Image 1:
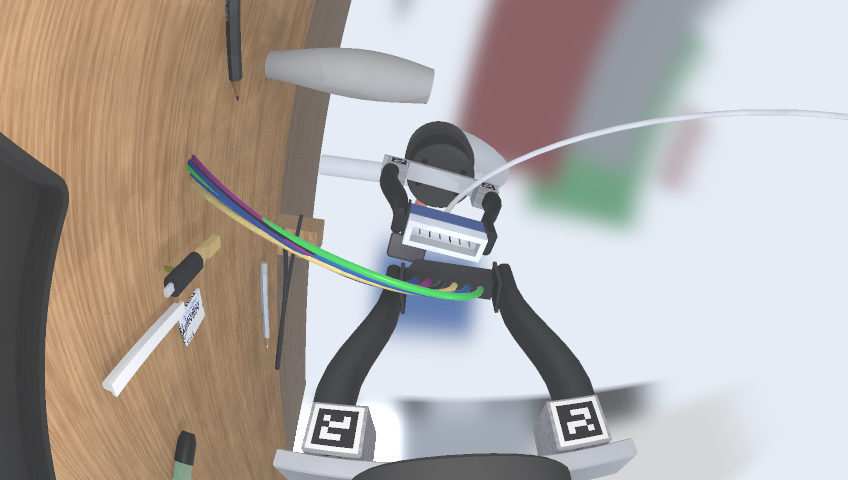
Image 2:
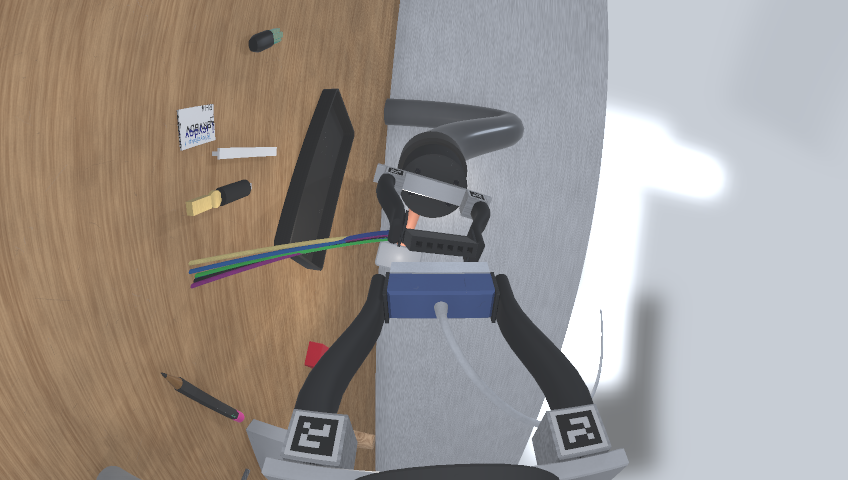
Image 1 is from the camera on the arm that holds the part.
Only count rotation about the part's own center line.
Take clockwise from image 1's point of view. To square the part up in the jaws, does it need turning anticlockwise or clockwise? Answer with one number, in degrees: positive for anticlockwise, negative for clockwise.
6
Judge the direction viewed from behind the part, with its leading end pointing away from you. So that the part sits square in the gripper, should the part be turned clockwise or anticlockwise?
anticlockwise
